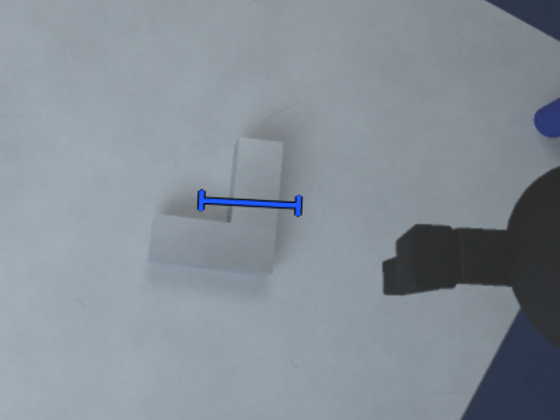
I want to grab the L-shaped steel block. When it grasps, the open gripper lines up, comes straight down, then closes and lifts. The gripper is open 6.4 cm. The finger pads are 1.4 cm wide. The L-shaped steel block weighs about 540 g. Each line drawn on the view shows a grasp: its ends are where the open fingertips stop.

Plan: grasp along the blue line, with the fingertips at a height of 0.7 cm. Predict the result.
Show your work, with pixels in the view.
Open fingertips: [201, 200] and [298, 205]
Way in: clear.
The fingers overlap it by 1.1 cm from their tips.
Width at the pads: 2.9 cm
Once gripped, the pads press on it head-on.
Weight: about 540 g
Center of mass: [229, 219], 2.0 cm horizontally from the middle of where it's gripped
The pads can hold that.
Answer: It's held firmly, and lifts cleanly.
